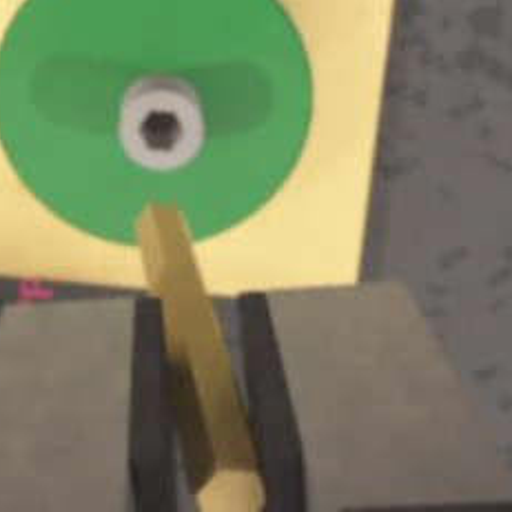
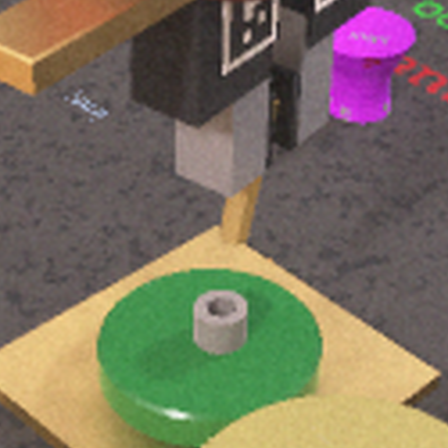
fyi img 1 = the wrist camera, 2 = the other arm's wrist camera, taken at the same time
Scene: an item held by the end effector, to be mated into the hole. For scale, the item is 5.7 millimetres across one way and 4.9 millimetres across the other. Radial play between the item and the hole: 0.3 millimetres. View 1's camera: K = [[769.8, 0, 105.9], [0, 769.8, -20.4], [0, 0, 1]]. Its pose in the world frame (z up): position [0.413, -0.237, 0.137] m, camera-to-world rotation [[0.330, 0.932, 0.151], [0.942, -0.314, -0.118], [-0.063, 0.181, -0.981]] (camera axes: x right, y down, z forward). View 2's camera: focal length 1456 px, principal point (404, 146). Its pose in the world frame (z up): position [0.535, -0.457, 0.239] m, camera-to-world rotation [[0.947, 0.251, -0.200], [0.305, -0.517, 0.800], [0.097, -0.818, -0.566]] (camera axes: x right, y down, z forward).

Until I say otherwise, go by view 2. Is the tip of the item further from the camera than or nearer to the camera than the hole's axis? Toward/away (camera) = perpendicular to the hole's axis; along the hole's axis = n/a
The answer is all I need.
Nearer

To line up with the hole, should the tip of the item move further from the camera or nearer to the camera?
Further

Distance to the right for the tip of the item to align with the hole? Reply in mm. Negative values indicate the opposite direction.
-1.8

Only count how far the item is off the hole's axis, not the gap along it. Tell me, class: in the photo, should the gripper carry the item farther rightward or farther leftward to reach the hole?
It should carry it farther leftward.

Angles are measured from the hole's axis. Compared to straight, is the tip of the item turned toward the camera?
Yes

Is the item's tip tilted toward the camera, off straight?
Yes.
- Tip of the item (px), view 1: (160, 222)
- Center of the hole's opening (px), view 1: (161, 130)
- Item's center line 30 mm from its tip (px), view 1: (223, 463)
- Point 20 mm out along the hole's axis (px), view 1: (162, 201)
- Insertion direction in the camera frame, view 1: [0.06, -0.18, 0.98]
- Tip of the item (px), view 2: (232, 237)
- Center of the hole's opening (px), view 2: (221, 307)
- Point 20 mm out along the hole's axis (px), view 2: (223, 229)
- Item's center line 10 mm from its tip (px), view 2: (242, 195)
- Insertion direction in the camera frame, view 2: [-0.10, 0.82, 0.57]
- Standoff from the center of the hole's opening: 19.6 mm
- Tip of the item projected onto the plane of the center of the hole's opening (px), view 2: (229, 313)
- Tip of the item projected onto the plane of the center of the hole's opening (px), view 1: (159, 149)

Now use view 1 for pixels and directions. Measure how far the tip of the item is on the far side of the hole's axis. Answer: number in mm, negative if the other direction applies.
2.6

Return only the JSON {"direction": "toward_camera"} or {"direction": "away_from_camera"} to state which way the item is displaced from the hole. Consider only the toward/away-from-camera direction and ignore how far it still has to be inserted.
{"direction": "away_from_camera"}
